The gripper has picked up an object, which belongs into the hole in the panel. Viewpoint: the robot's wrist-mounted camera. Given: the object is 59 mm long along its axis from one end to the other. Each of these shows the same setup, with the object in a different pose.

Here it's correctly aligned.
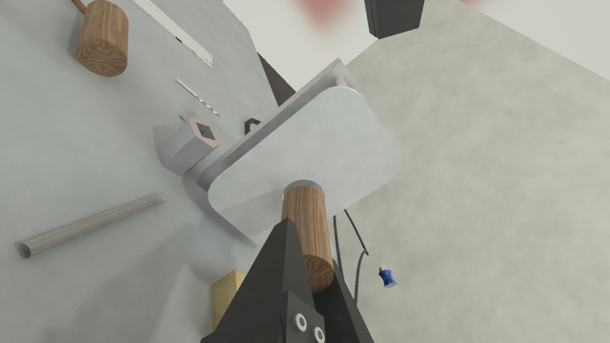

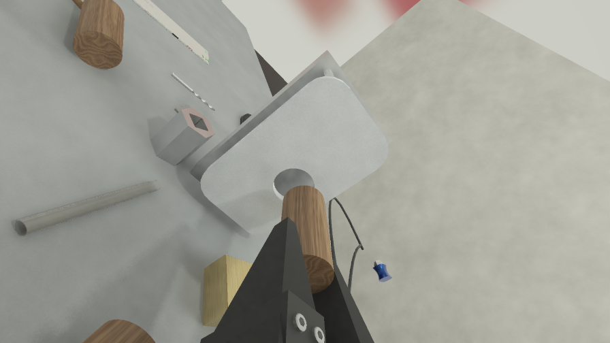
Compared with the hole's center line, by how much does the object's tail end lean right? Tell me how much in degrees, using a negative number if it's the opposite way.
0

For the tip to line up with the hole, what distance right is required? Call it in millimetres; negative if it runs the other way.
-7

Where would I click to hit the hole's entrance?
[293, 186]

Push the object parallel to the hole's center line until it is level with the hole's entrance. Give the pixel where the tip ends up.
[303, 191]

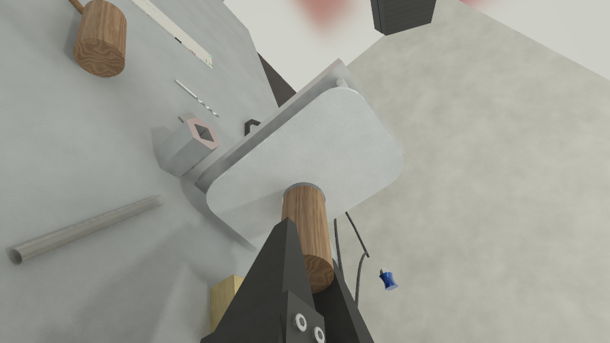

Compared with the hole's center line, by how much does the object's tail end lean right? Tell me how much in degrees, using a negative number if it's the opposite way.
0

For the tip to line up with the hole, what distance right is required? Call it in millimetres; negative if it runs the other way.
0

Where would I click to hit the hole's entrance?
[303, 200]

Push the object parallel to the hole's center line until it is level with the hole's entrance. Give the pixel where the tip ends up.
[303, 200]

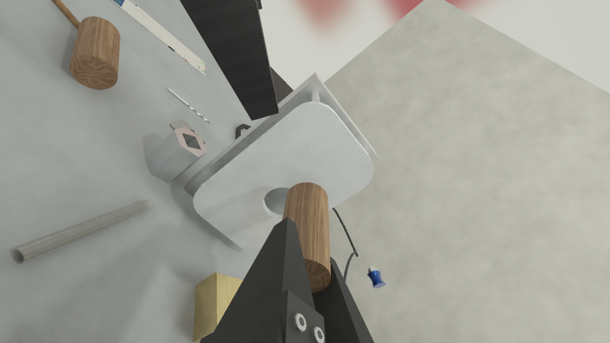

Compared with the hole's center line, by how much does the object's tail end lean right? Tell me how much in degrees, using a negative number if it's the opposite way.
-3

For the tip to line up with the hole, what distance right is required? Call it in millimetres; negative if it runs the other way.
-16

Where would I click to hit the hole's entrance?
[283, 204]

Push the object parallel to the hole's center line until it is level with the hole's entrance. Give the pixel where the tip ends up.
[306, 187]

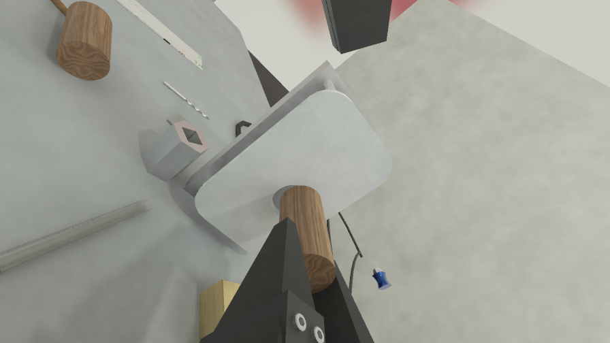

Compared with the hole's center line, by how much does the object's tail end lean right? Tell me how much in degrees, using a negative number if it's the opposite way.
2

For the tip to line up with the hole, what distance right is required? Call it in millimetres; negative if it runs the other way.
-5

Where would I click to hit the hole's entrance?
[293, 203]

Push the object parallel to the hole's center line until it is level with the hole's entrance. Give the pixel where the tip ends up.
[300, 201]

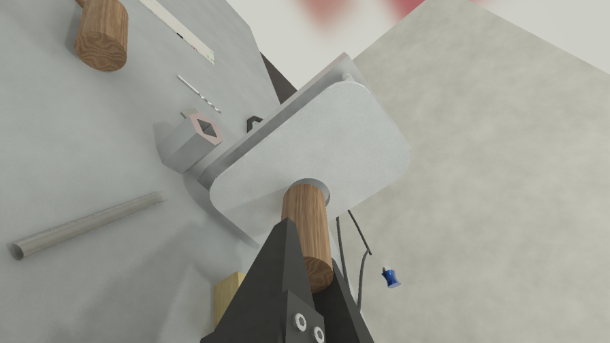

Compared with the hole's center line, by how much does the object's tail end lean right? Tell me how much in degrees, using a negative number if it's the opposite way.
0

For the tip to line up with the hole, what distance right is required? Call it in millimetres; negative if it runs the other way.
3

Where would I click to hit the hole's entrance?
[308, 197]

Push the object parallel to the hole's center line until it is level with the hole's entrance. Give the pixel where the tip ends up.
[303, 199]

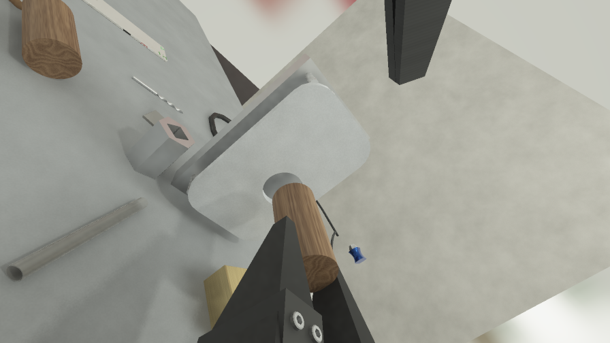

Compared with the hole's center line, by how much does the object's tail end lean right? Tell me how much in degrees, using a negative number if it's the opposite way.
0

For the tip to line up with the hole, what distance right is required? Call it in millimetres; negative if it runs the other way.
-5

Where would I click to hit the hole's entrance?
[283, 189]

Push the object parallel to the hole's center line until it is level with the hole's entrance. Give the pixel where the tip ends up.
[289, 184]

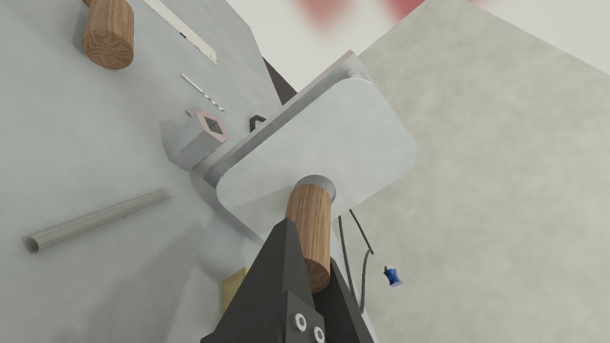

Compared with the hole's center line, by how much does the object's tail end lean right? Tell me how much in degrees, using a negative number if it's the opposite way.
-6

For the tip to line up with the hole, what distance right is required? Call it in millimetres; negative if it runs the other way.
4

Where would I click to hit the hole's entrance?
[314, 193]

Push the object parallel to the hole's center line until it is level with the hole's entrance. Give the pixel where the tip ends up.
[309, 197]
